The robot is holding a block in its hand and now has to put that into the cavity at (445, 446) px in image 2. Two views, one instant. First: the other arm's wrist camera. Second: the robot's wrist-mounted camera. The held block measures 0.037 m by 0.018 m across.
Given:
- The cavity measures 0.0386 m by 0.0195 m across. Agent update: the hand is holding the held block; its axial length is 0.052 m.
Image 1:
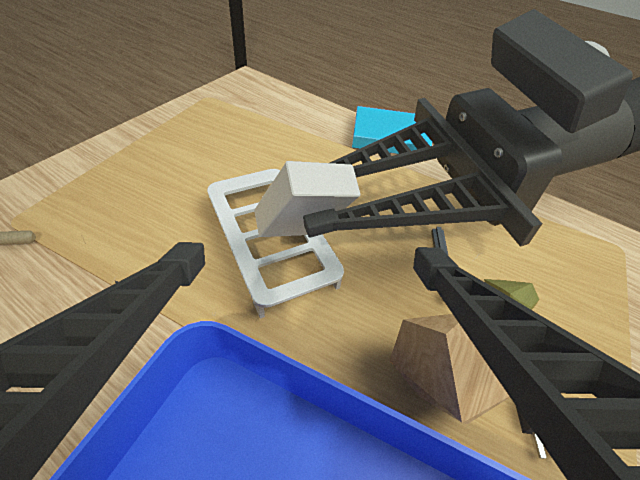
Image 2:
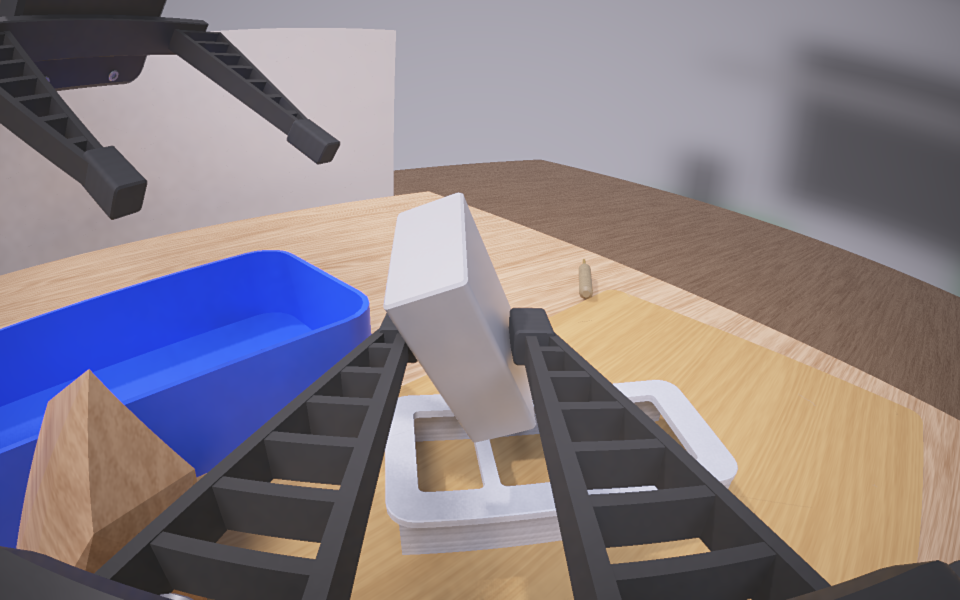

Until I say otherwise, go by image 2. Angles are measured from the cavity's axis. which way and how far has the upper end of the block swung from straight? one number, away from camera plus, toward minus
-17°

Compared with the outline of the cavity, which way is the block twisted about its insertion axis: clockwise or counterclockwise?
It's twisted clockwise.

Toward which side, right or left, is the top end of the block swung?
left

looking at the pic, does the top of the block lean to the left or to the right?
left

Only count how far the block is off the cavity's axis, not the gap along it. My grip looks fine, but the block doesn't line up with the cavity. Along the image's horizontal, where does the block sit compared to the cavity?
To the right of it.
